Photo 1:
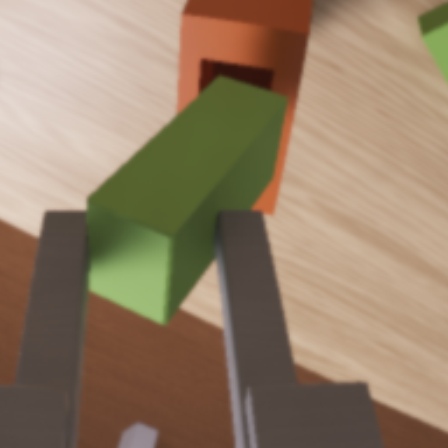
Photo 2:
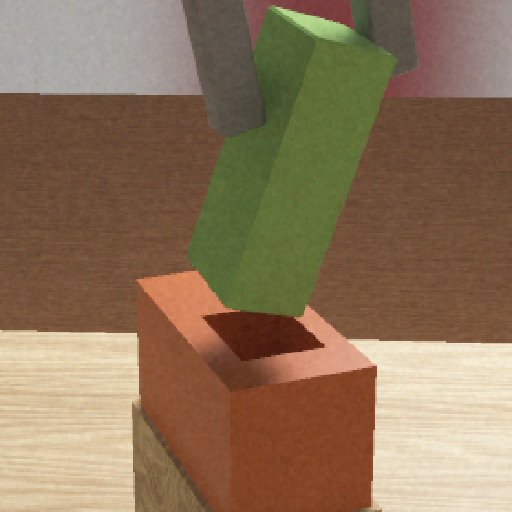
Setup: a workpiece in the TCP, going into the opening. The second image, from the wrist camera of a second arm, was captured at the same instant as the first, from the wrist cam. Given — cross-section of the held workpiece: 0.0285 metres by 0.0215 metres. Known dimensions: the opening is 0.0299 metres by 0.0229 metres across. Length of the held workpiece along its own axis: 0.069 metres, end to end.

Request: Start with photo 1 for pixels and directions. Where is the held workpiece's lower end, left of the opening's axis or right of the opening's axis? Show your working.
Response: Tip at (248, 127), opening at (233, 102)
Gap along the axis ≈ 13.9 mm
Pushed straight in, it lands at (253, 100)
Its miss has a component of 19.8 px right
Scale that way ≈ 3.16 px/mm
Offset = 19.8 / 3.16 = 6.3 mm
Answer: right
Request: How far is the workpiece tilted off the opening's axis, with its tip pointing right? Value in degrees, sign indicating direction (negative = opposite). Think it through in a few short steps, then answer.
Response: Tip at (248, 127)
50 mm back along its center line: (167, 219)
If it were straight, that would be at (223, 252)
The difference has a component of 61.3 px left
At about 4.14 px/mm, that's 61.3 / 4.14 = 14.8 mm
Its tail end leans asin(14.8 / 50) = 17° that way, so its tip points right
Answer: 17
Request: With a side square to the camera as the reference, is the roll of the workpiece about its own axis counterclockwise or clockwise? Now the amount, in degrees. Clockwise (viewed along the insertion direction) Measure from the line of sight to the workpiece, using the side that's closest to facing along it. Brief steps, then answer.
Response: Across its tip, its midline runs from (218, 116) to (279, 137)
Square to the camera, that would run from (223, 104) to (273, 149)
So it's rolled about 27° counterclockwise
Answer: counterclockwise, 27°
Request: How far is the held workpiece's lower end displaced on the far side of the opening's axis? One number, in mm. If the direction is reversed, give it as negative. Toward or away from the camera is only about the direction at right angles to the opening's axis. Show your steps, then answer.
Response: Photo 1: tip at (248, 127), opening at (233, 102)
Photo 2: tip at (242, 288), opening at (262, 331)
Let g be the gap along the axis, d the offset away from photo 1's camera, and s the offset to the right in photo 1
s ≈ 6.3 mm
In photo 1 it looks 5.9 mm out along the axis: 0.59 g + 0.81 d - 0.02 s = 5.9
In photo 2 it looks 10.9 mm out along the axis: 0.91 g + 0.39 d - 0.13 s = 10.9
Solving: g = 14.1 mm, d = -2.8 mm
Answer: -2.8
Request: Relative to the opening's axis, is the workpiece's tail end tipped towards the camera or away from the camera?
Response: towards
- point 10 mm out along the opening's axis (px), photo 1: (228, 121)
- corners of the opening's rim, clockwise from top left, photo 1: (200, 57), (274, 69), (262, 144), (194, 133)
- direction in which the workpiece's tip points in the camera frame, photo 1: [0.51, -0.54, 0.67]
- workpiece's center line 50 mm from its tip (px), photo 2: (305, 104)
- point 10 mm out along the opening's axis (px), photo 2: (262, 295)
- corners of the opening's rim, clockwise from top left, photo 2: (200, 316), (279, 304), (326, 347), (242, 361)
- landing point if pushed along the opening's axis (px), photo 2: (242, 338)
